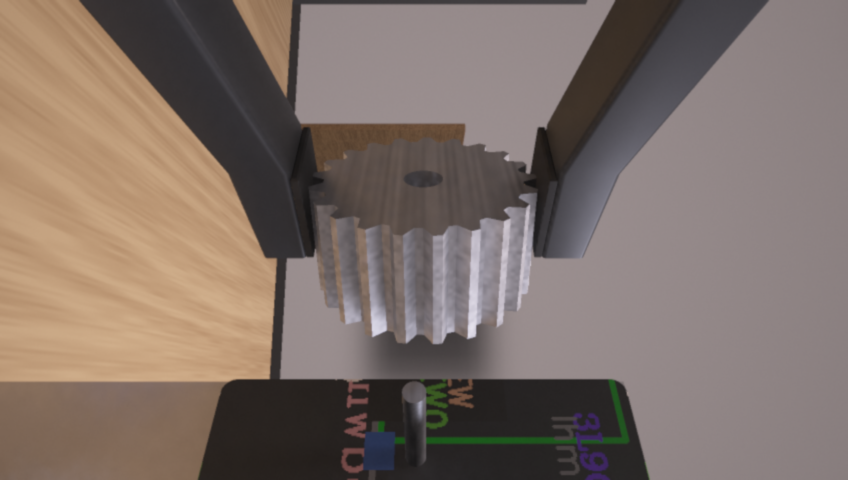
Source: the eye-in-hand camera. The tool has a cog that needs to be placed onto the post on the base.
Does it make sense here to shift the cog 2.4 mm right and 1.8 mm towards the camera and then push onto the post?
No. That move goes the wrong way. Swing the cog's rear end 16° towards the camera, pivoting on its leading end. Move the cog 2.4 mm left and 1.8 mm towards the camera. Then push it straight on.
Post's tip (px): (414, 392)
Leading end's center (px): (424, 276)
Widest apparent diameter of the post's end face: 24 px
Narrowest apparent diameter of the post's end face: 22 px
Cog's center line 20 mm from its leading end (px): (423, 180)
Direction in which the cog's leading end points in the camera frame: [0.01, 0.86, 0.51]
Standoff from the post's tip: 40.8 mm
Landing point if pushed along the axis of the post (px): (424, 385)
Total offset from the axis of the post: 3.0 mm
